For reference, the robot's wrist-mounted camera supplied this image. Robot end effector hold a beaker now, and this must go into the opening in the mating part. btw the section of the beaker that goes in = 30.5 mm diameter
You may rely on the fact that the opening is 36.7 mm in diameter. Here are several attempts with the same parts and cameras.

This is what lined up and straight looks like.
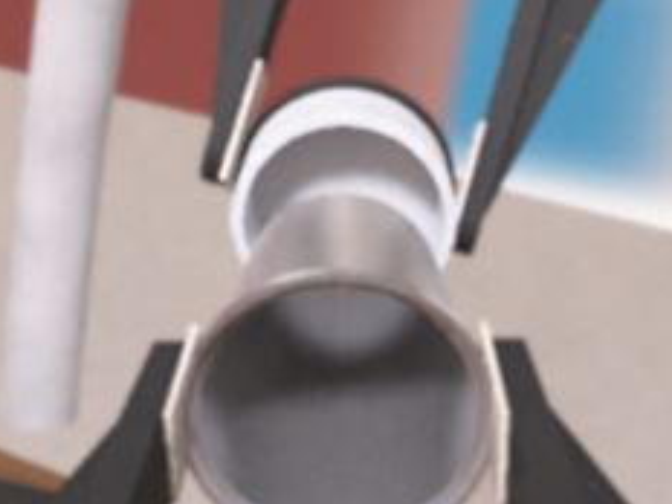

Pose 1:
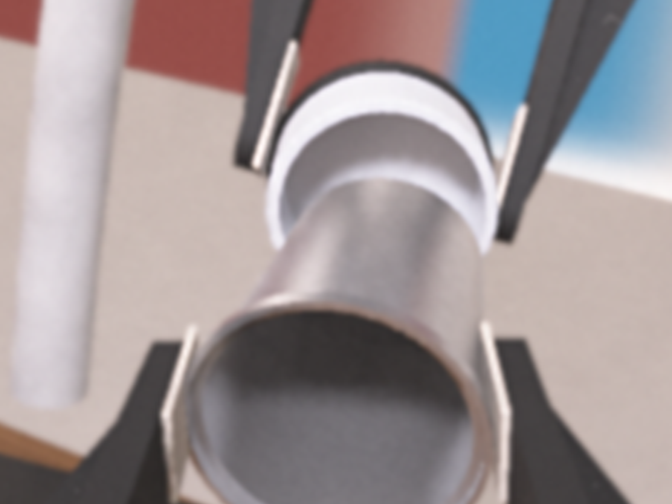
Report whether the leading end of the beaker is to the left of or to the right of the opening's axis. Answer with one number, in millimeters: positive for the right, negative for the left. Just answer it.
0.0
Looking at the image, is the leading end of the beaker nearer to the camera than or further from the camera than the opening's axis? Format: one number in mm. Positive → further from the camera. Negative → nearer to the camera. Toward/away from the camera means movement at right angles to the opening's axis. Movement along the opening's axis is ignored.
-0.4
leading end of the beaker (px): [385, 265]
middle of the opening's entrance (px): [382, 211]
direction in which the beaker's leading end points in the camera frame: [0.19, -0.47, 0.86]

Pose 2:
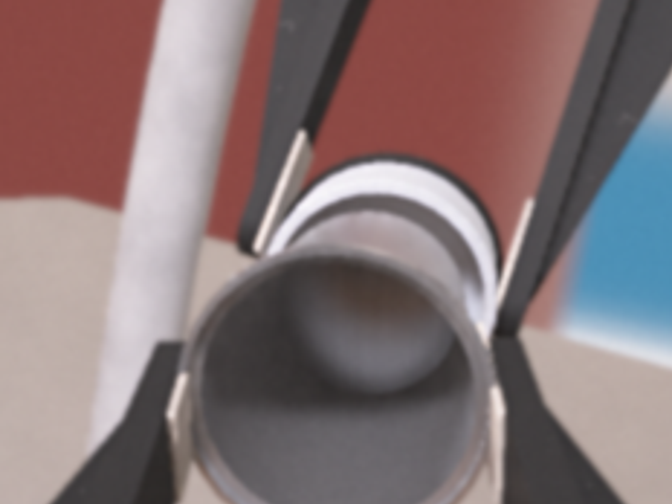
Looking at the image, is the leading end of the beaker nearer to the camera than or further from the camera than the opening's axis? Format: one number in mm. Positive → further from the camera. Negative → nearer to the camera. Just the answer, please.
-2.6
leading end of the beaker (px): [369, 306]
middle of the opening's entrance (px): [377, 297]
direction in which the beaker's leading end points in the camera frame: [0.13, -0.22, 0.97]

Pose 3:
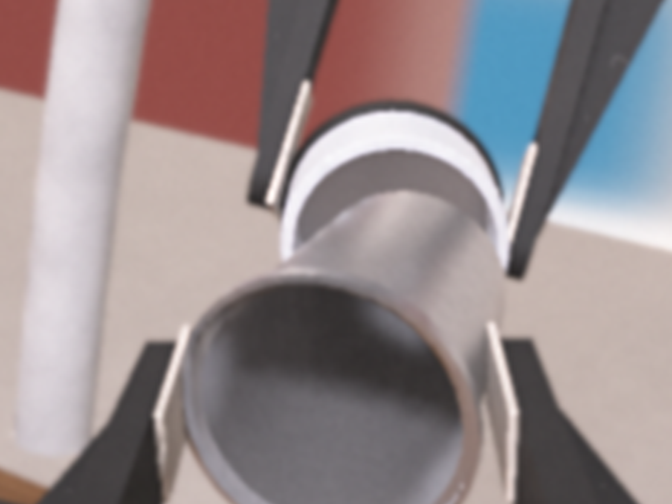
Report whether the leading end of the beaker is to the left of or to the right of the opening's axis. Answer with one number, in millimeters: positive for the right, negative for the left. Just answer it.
+1.9
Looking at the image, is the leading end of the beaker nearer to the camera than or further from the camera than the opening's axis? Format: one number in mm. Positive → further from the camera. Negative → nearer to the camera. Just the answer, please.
-2.9
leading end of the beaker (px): [409, 284]
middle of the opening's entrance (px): [394, 247]
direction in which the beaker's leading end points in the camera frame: [0.31, -0.36, 0.88]

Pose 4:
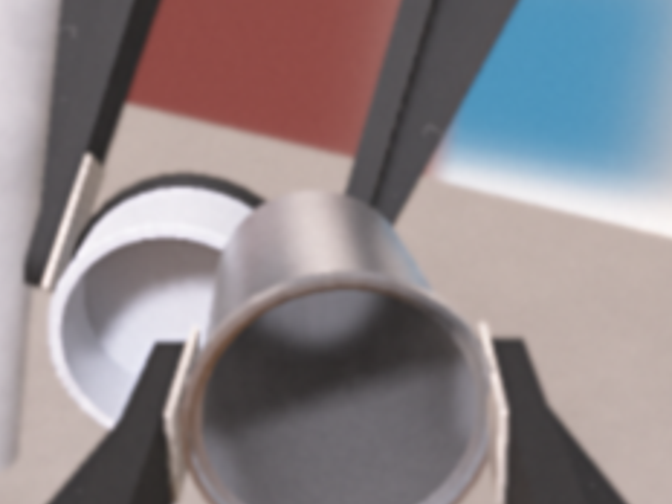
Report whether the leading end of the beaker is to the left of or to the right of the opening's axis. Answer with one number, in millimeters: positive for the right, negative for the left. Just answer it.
+19.8
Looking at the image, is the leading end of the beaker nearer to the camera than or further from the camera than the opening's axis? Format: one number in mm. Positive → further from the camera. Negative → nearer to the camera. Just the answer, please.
-16.7
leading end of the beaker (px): [312, 282]
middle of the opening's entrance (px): [172, 341]
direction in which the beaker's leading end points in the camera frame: [-0.10, -0.37, 0.92]

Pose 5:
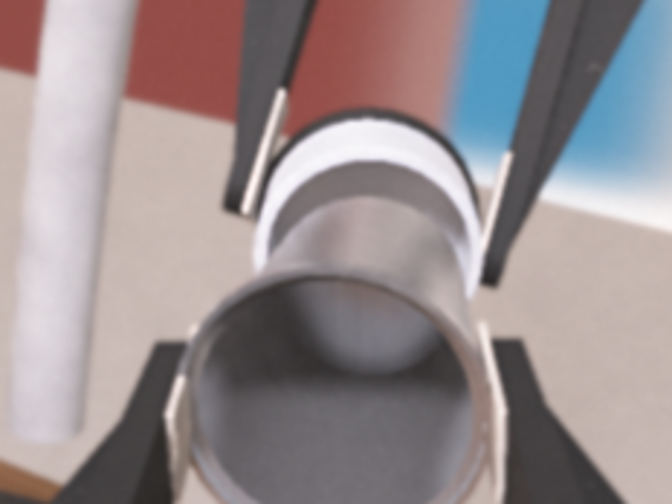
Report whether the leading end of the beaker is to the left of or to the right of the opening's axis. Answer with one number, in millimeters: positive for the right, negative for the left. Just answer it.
-0.2
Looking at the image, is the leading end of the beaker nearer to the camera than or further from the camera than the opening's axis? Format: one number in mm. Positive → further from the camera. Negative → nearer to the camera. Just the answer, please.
-4.0
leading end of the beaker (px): [368, 289]
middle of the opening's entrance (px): [368, 257]
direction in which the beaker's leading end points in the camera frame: [0.13, -0.32, 0.94]

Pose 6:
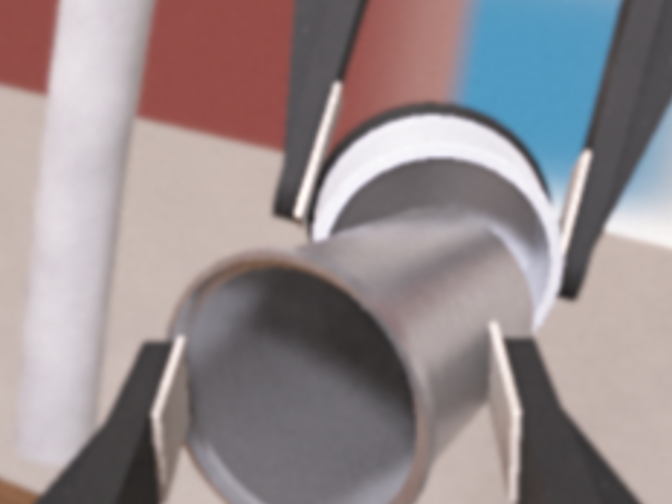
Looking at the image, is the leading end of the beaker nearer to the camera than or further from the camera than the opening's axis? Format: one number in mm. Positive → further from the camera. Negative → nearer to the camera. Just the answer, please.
+2.8
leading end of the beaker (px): [441, 303]
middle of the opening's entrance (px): [436, 266]
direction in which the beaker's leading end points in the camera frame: [0.53, -0.24, 0.82]
